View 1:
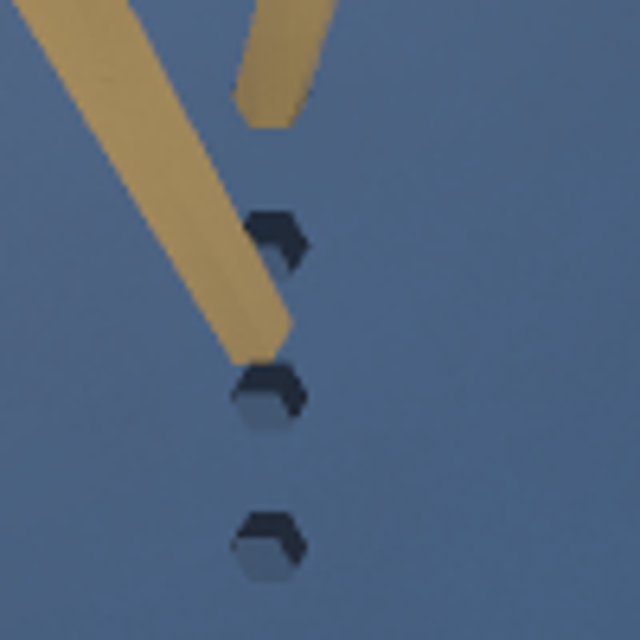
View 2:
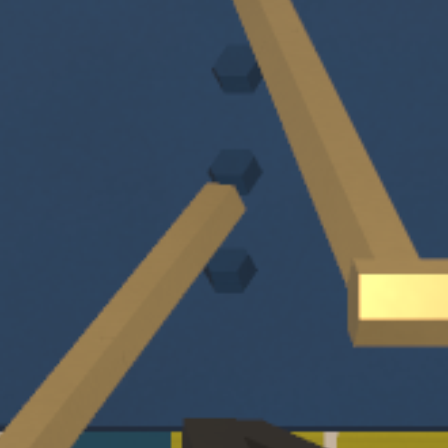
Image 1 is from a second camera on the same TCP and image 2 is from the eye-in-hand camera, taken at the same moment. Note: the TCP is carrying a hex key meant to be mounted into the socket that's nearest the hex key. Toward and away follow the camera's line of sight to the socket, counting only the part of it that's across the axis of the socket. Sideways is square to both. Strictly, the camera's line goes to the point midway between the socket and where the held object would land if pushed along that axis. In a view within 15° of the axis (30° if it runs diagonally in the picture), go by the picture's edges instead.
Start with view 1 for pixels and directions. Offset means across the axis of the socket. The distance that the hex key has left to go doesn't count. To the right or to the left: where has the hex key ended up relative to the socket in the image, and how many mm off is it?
To the left, 2 mm

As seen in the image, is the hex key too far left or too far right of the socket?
Too far left

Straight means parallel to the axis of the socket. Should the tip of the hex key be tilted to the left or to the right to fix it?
The tip should be tilted to the left.

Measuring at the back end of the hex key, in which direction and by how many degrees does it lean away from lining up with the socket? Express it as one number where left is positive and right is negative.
+18°
